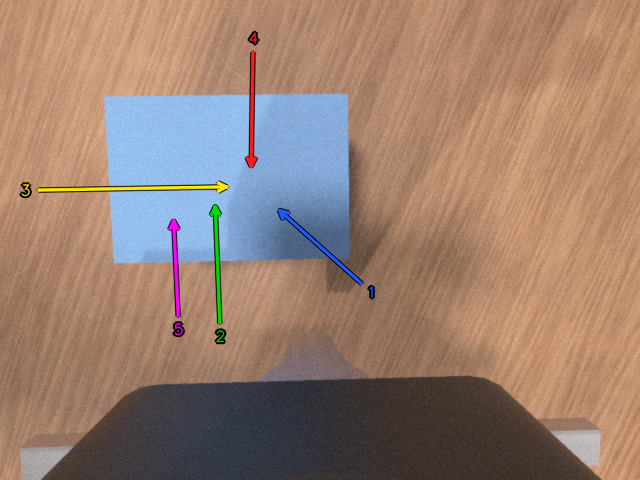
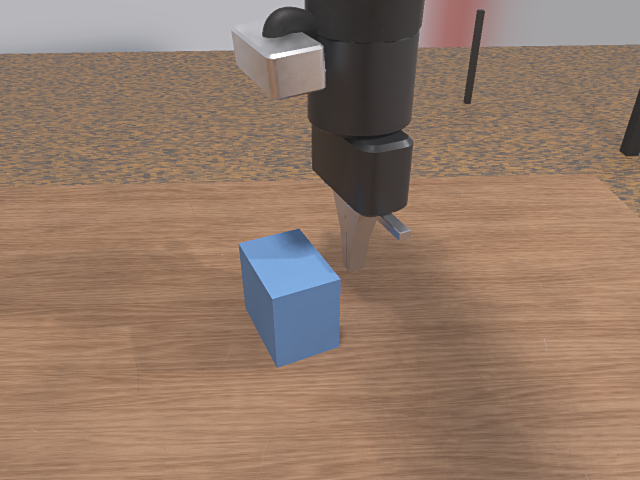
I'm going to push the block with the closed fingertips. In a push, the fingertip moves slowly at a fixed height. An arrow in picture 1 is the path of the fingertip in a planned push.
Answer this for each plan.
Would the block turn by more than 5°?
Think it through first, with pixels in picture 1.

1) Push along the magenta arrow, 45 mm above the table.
Center of mass: (246, 185)
Path: (178, 315) to (173, 220)
Looking along the push, its line passes 19 mm left of the center of mass.
Pushing on the left turns it clockwise.
Answer: Yes
